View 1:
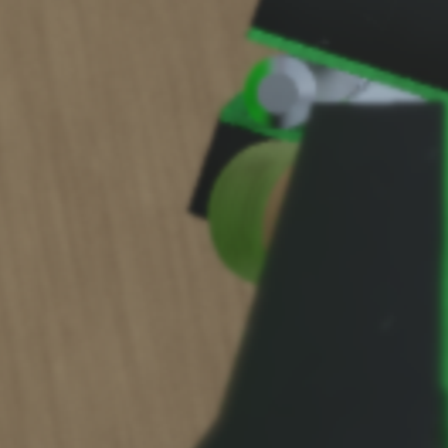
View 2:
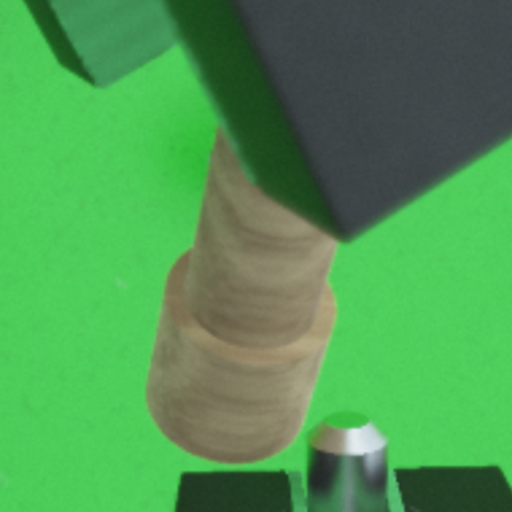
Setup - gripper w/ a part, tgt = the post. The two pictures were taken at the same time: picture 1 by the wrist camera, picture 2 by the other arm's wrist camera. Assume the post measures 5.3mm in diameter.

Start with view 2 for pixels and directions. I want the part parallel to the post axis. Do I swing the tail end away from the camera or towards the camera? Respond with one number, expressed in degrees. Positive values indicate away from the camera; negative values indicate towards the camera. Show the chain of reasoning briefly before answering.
If it were straight, the part would be seen about 68° from end-on
It's seen about 40° from end-on
Its tail end leans 68 - 40 = 28° towards the camera, so its leading end points away from the camera
Final answer: 28
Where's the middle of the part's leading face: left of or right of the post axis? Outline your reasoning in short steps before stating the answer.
Leading end at [224, 401], post at [347, 420]
Gap along the axis ≈ 2.5 mm
Pushed straight on, it lands at [225, 438]
Its miss has a component of 121.6 px left
Scale that way ≈ 15.98 px/mm
Offset = 121.6 / 15.98 = 7.6 mm
Final answer: Left
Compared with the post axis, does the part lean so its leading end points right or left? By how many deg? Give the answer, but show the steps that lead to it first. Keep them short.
Leading end at [224, 401]
10 mm back along its center line: [252, 291]
If it were straight, that would be at [222, 245]
The difference has a component of 32.0 px right
At about 17.17 px/mm, that's 32.0 / 17.17 = 1.9 mm
Its tail end leans asin(1.9 / 10) = 11° that way, so its leading end points left
Final answer: Left, 11°
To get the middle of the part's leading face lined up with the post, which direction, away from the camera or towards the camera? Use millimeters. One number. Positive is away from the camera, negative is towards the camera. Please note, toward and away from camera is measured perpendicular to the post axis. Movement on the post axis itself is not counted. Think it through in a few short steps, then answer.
Leading end at [224, 401], post at [347, 420]
Gap along the axis ≈ 2.5 mm
Pushed straight on, it lands at [225, 438]
Its miss has a component of 19.3 px towards the camera
Scale that way ≈ 6.4 px/mm
Offset = 19.3 / 6.4 = 3.0 mm
Final answer: 3.0
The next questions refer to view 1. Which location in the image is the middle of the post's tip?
[277, 92]
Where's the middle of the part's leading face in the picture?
[273, 213]
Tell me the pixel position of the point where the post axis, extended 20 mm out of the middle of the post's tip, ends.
[244, 104]
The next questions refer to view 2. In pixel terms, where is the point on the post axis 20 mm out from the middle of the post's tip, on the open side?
[349, 110]
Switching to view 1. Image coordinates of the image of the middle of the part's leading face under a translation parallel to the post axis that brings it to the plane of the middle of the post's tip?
[276, 209]
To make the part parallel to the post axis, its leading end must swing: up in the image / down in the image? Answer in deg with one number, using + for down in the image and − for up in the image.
0
